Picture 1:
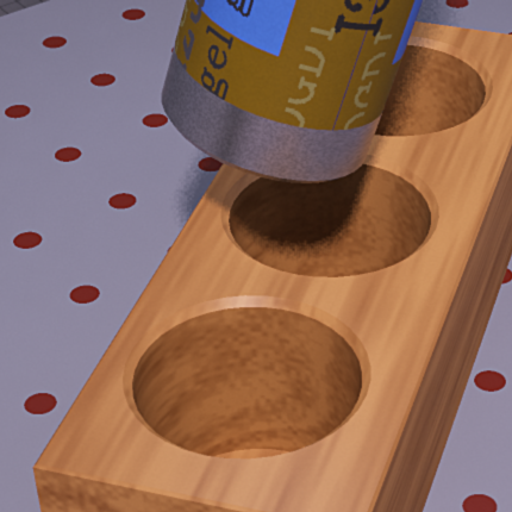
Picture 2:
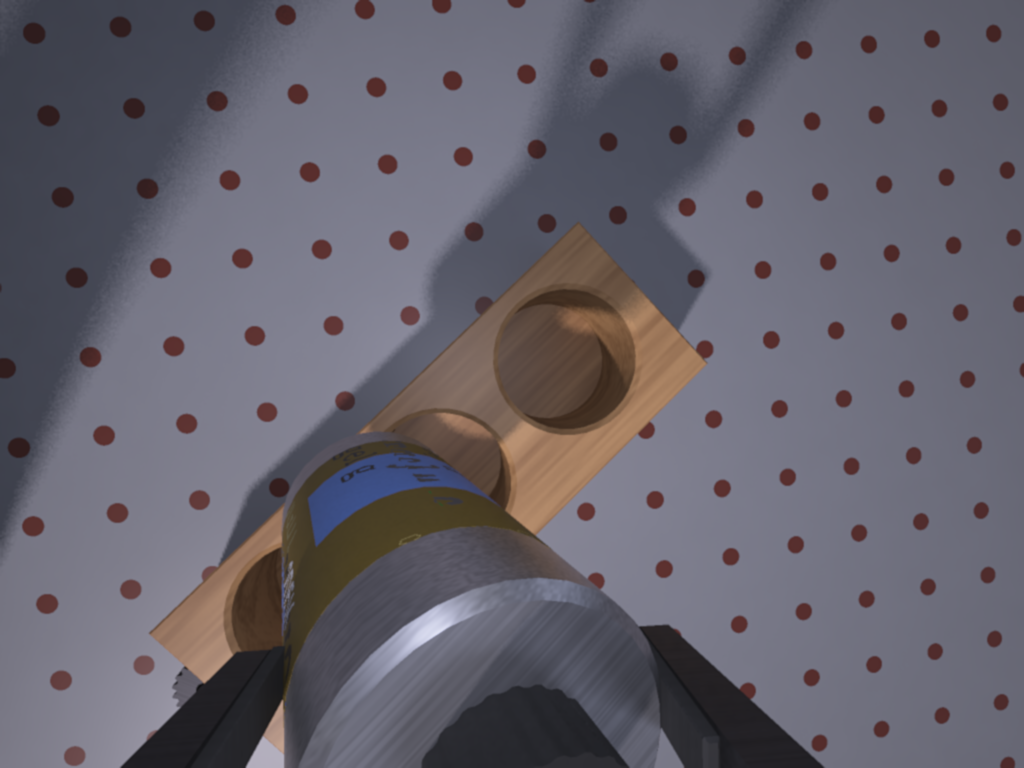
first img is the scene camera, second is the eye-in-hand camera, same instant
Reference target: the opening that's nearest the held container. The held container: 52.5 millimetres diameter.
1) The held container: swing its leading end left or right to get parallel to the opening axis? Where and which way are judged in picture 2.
Right

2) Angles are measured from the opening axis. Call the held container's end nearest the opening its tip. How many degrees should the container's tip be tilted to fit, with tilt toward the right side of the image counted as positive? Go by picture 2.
17°

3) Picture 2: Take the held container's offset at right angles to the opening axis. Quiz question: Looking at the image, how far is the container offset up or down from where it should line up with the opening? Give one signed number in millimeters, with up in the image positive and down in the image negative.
-1 mm

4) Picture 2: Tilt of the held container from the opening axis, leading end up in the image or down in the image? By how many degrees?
4° up

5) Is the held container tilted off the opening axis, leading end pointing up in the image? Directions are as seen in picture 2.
Yes

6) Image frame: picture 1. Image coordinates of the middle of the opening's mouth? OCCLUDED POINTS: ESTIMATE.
[330, 210]

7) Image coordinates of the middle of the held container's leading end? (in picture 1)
[263, 128]

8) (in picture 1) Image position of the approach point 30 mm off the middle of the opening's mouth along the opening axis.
[329, 113]

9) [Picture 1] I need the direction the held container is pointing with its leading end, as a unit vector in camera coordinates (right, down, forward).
[-0.30, 0.78, 0.55]

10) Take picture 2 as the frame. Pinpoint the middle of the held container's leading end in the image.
[373, 513]

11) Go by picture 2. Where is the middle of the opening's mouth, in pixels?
[440, 485]

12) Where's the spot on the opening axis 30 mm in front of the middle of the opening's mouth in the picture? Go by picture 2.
[437, 505]

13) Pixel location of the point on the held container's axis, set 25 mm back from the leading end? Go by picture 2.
[388, 544]

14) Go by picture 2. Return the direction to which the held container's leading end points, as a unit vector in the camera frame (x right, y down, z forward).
[-0.40, -0.10, 0.91]

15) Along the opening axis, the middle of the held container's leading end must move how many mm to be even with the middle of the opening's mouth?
32 mm

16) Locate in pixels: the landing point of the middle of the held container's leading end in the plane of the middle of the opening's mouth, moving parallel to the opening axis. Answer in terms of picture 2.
[387, 490]

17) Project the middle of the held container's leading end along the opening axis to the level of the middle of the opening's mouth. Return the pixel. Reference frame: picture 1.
[267, 234]

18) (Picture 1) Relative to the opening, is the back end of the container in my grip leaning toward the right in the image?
Yes

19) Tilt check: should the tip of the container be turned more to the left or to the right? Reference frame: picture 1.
right

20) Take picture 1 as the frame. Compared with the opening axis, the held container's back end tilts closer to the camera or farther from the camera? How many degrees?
4° farther

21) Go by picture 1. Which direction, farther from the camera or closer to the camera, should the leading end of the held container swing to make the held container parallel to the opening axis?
Farther

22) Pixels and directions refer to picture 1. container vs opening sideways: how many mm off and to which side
17 mm, left
